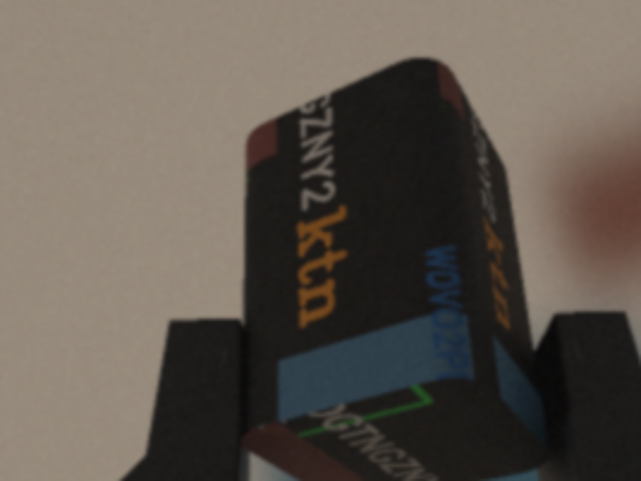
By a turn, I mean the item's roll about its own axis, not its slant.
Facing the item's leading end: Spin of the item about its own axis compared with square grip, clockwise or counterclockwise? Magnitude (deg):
30° clockwise

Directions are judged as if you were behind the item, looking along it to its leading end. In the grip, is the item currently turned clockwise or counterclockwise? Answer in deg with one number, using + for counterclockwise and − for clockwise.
30

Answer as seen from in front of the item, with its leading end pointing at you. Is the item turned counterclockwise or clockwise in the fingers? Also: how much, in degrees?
30° clockwise
